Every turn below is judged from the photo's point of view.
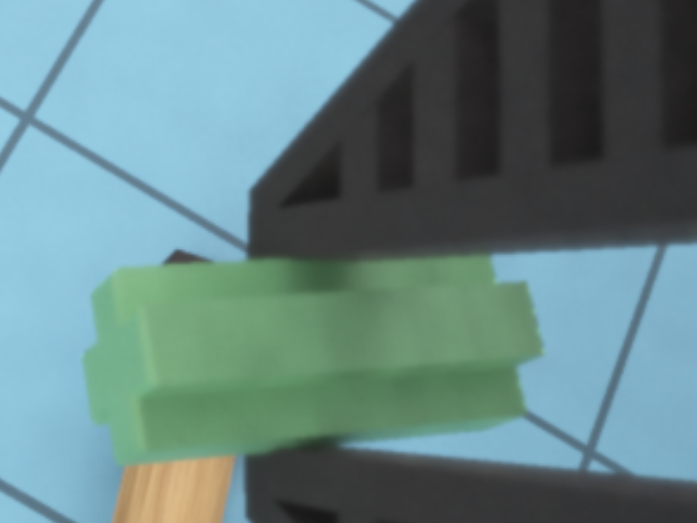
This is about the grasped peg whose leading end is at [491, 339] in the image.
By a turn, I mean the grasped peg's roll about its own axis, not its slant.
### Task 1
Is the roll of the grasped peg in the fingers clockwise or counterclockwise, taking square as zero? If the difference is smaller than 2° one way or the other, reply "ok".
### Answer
Counterclockwise
